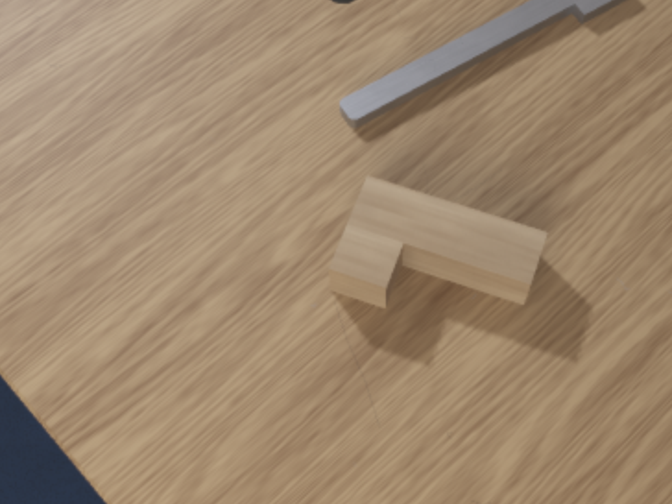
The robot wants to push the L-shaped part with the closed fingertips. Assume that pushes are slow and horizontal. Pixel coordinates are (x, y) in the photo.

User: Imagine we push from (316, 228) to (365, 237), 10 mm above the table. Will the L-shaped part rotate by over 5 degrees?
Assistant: No.
